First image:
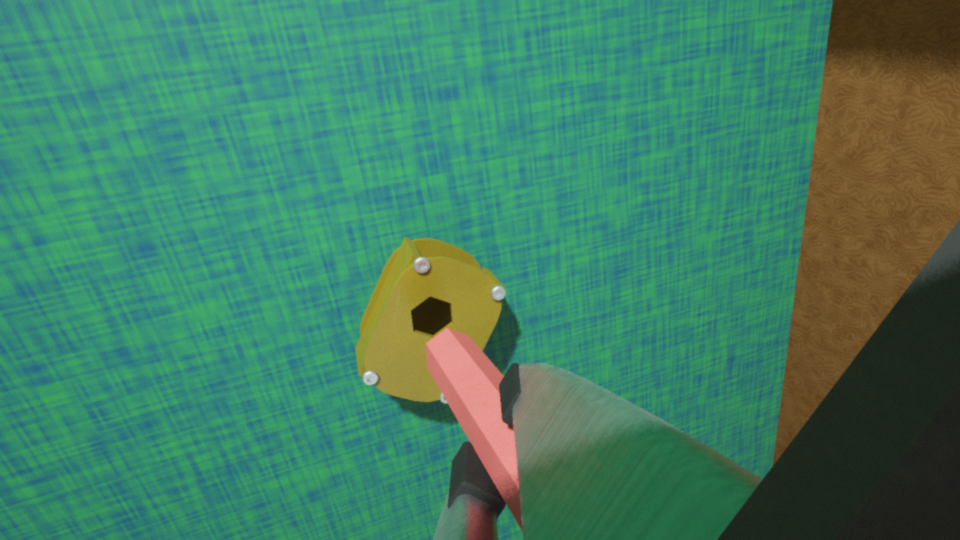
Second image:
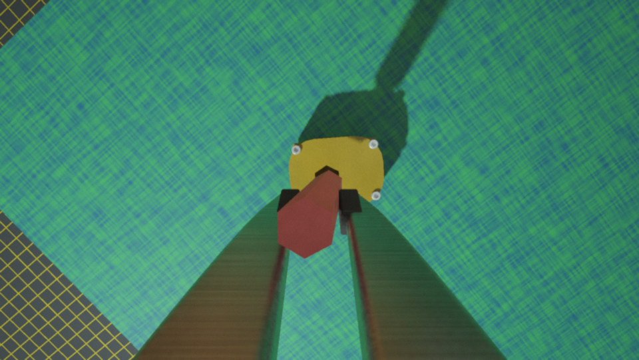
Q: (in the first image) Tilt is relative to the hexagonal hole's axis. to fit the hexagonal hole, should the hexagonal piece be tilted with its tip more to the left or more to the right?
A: right

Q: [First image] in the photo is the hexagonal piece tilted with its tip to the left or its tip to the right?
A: left

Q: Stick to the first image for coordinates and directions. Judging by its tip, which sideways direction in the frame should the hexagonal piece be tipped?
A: Right

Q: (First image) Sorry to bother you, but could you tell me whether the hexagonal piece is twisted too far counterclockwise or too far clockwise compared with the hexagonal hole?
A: Clockwise

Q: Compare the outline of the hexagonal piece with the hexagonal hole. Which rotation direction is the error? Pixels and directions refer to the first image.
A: Clockwise

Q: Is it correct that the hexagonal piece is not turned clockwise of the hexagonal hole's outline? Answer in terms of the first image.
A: No

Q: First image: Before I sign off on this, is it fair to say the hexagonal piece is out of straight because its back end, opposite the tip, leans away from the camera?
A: No
